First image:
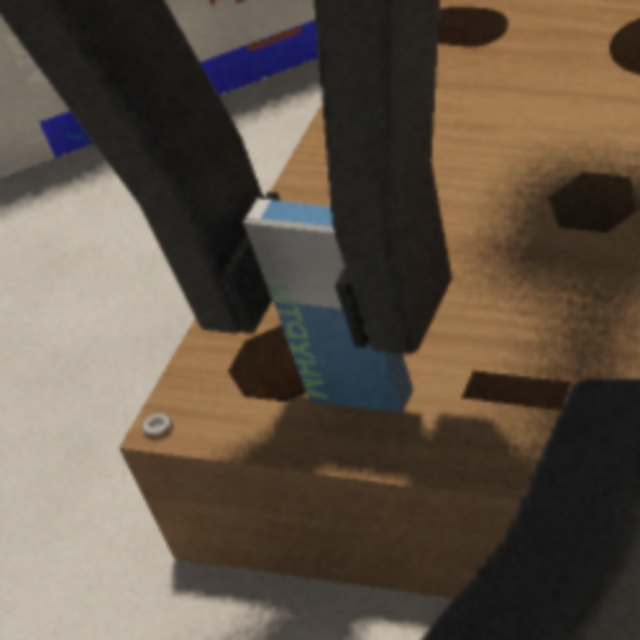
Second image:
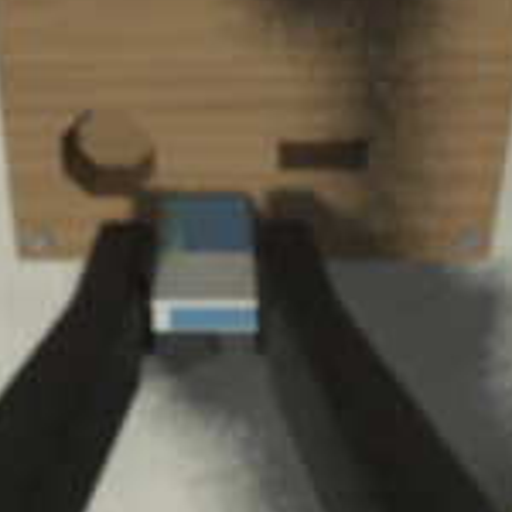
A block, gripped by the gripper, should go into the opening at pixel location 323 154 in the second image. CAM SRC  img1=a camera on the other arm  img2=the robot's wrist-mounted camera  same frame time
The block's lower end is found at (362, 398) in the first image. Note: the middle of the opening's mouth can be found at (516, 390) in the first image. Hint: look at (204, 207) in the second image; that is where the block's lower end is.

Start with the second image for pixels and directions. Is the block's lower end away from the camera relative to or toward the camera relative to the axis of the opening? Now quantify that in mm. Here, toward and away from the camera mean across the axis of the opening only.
6 mm away

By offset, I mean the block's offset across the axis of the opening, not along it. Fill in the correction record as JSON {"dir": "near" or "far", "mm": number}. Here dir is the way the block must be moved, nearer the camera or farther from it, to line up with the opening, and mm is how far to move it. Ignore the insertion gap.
{"dir": "near", "mm": 6}
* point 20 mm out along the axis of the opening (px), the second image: (335, 193)
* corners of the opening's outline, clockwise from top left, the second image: (278, 138), (370, 138), (367, 170), (277, 171)
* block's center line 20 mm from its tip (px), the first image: (336, 319)
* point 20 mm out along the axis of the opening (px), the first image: (497, 312)
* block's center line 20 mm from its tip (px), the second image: (204, 251)
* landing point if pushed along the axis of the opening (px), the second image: (204, 198)
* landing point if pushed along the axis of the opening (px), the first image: (368, 414)

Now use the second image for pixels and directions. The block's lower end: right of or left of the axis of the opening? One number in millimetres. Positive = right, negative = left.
-26

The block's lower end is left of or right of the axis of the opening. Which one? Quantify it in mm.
26 mm left
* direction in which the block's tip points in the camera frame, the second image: [0.00, -0.49, 0.87]

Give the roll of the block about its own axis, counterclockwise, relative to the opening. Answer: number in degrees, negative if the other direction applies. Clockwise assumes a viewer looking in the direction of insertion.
-0.1
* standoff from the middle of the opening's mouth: 4 mm
